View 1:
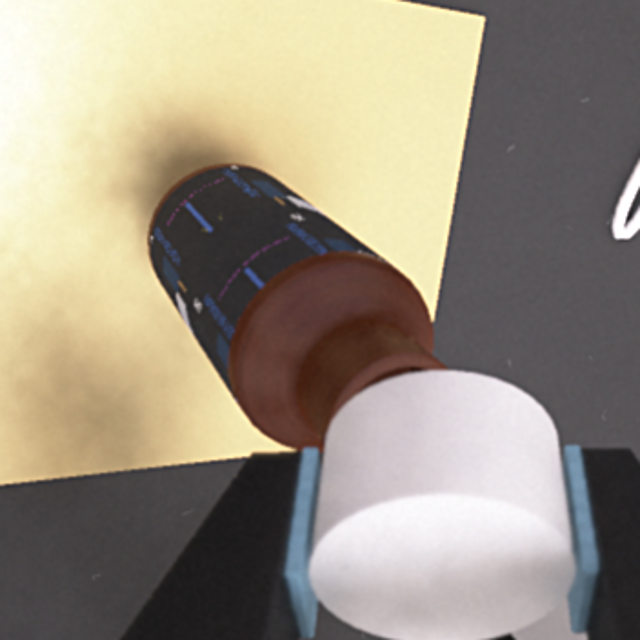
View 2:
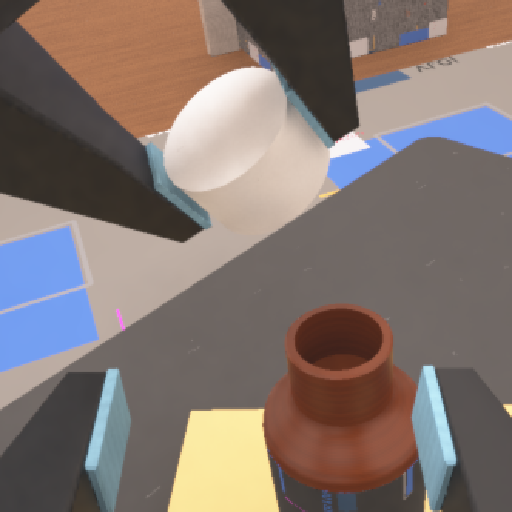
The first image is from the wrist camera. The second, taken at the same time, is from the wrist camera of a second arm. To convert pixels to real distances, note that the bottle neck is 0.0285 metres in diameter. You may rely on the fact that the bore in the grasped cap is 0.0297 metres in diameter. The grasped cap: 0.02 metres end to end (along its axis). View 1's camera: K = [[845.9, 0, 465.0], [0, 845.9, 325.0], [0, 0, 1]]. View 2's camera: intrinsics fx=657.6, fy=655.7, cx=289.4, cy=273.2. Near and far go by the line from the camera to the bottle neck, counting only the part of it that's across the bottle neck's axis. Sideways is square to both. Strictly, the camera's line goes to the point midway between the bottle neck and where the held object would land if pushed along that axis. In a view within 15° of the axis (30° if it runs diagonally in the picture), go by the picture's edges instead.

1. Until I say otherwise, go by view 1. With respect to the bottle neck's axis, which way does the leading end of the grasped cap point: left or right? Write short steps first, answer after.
Leading end at (442, 452)
20 mm back along its center line: (442, 574)
If it were straight, that would be at (517, 530)
The difference has a component of 85.2 px left
At about 8.04 px/mm, that's 85.2 / 8.04 = 10.6 mm
Its tail end leans asin(10.6 / 20) = 32° that way, so its leading end points right
Final answer: right
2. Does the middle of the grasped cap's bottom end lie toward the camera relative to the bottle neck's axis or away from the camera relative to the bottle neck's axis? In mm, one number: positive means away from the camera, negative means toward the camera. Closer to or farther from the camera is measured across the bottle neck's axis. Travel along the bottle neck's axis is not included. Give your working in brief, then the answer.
View 1: leading end at (442, 452), bottle neck at (397, 420)
View 2: leading end at (270, 176), bottle neck at (338, 337)
Let g be the gap along the axis, d the offset away from view 1's camera, and s the offset to the right in view 1
s ≈ 1.7 mm
In view 1 it looks 7.7 mm out along the axis: 0.63 g + 0.77 d - 0.01 s = 7.7
In view 2 it looks 40.9 mm out along the axis: 0.72 g - 0.51 d + 0.46 s = 40.9
Solving: g = 39.8 mm, d = -22.5 mm
Final answer: -22.5
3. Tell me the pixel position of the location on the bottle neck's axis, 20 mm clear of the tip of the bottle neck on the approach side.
(446, 472)
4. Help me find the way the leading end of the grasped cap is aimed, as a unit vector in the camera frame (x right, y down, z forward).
[-0.03, -0.66, 0.75]
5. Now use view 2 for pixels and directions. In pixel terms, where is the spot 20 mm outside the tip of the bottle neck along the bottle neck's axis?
(333, 278)
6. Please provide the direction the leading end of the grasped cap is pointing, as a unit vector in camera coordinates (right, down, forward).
[0.50, 0.43, 0.75]
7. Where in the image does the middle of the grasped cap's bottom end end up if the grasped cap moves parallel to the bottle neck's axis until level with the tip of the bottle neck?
(286, 297)
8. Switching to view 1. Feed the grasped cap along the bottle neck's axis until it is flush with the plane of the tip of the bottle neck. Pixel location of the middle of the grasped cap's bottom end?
(338, 344)
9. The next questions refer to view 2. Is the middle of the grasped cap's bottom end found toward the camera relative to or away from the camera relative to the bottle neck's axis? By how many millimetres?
away, 18.4 mm
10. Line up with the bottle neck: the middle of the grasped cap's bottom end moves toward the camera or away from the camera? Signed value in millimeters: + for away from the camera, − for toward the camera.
-18.4
